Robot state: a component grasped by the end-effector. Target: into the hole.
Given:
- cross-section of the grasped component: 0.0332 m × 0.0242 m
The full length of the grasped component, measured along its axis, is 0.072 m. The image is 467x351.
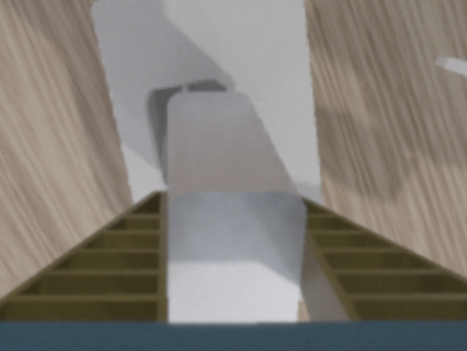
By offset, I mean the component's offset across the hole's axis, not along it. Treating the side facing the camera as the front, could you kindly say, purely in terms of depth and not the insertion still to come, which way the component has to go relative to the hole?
Toward the back
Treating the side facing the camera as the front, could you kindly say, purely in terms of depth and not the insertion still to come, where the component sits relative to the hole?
In front of it
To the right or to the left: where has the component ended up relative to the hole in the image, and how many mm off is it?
To the right, 5 mm
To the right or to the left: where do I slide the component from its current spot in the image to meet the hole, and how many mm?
To the left, 5 mm
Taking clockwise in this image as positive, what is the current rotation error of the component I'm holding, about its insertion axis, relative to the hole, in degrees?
+10°
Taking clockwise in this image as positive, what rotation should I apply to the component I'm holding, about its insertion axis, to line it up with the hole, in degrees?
-10°
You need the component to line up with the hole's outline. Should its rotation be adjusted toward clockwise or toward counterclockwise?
It should be adjusted toward counterclockwise.
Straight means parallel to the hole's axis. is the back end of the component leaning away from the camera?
no
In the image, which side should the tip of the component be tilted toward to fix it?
Right
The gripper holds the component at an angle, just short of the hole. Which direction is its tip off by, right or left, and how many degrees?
Left, 7 degrees
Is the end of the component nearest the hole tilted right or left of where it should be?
left
